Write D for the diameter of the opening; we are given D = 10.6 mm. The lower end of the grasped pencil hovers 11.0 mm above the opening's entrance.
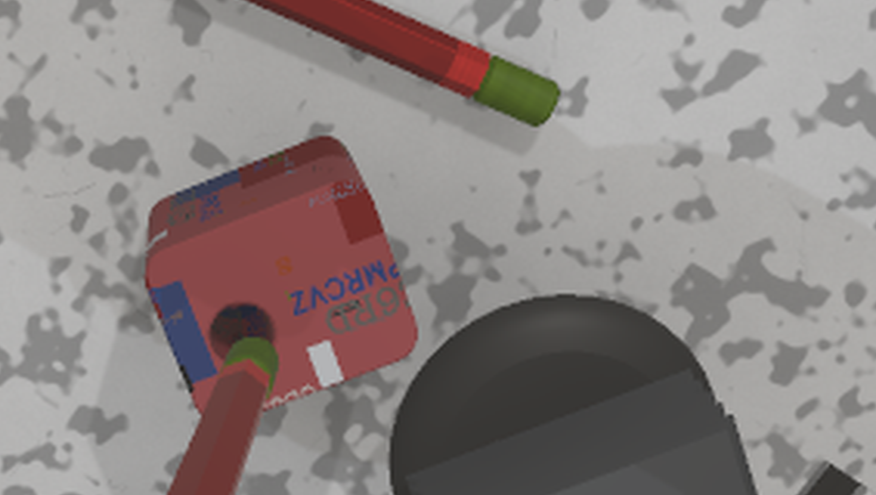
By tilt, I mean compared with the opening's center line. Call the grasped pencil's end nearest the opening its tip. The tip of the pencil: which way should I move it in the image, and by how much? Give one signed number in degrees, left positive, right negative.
8°

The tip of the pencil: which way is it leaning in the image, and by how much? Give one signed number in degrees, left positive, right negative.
-8°

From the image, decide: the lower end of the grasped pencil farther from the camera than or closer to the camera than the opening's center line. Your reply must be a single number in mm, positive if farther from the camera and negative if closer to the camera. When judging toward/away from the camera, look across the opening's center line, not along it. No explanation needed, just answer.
1.0

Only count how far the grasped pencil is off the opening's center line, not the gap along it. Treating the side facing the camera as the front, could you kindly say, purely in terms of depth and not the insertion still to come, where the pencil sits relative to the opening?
Behind it

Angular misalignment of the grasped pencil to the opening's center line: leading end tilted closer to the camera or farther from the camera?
Farther

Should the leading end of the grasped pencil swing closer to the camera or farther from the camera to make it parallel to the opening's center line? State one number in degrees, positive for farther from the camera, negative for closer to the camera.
-3

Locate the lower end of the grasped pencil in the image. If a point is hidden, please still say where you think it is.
[253, 360]

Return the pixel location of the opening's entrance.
[241, 336]

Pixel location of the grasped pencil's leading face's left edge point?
[233, 363]

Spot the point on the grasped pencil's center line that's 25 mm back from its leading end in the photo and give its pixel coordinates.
[236, 406]

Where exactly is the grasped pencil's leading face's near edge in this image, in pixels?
[251, 341]

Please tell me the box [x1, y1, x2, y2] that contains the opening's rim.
[209, 304, 273, 366]

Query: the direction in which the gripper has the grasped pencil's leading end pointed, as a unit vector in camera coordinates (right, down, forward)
[0.18, -0.36, 0.92]

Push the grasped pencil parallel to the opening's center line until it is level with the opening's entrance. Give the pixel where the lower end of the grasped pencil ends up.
[250, 340]
